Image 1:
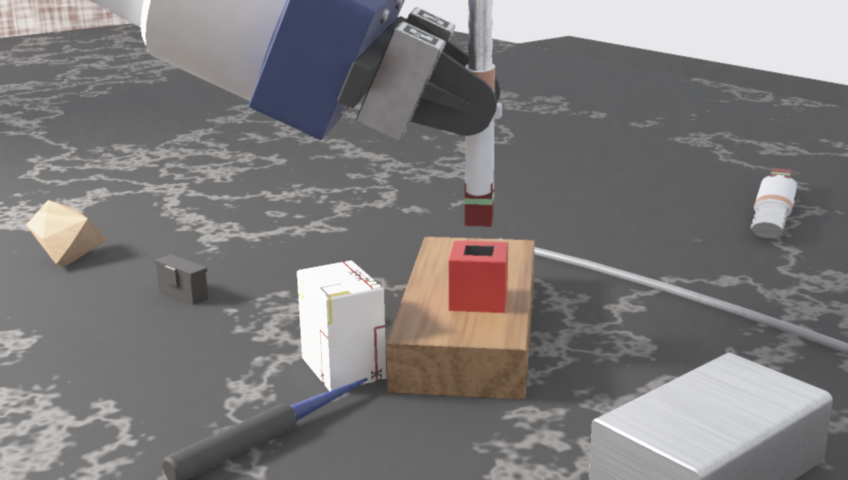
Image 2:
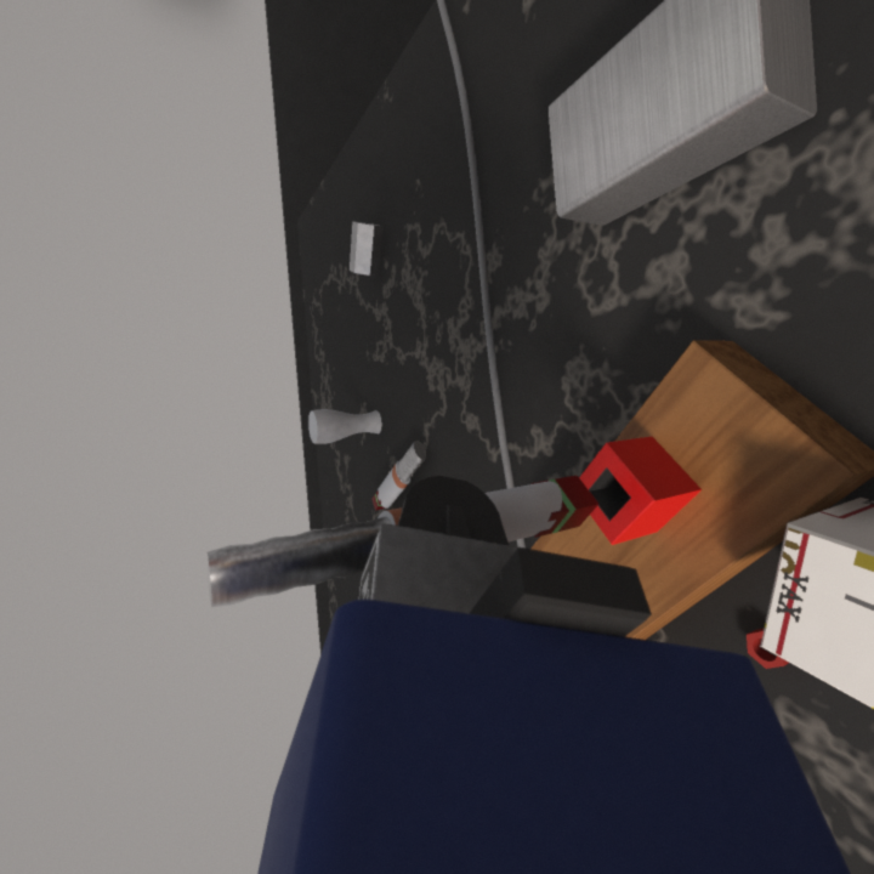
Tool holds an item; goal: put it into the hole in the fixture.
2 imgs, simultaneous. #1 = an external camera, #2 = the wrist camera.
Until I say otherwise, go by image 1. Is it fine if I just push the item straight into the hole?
Yes. It's lined up and straight, so push it straight in.
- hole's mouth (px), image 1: [479, 250]
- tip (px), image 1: [479, 222]
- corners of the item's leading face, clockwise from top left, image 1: [467, 217], [492, 218], [491, 226], [465, 226]
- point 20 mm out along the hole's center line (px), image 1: [479, 200]
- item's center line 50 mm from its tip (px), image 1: [480, 90]
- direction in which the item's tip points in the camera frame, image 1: [0.01, 0.94, 0.35]
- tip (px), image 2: [579, 500]
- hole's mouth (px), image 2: [608, 494]
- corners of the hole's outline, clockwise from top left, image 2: [606, 468], [630, 497], [609, 520], [587, 491]
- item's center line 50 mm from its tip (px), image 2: [418, 535]
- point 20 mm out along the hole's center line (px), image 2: [556, 505]
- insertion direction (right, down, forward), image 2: [0.87, -0.09, 0.49]
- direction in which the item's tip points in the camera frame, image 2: [0.87, -0.09, 0.49]
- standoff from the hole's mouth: 11 mm
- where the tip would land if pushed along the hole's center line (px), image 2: [608, 494]
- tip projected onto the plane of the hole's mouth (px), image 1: [479, 250]

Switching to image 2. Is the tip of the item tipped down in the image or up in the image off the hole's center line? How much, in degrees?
0 degrees

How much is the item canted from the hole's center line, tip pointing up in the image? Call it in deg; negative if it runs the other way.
0

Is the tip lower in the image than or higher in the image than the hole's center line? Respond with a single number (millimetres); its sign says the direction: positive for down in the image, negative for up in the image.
0
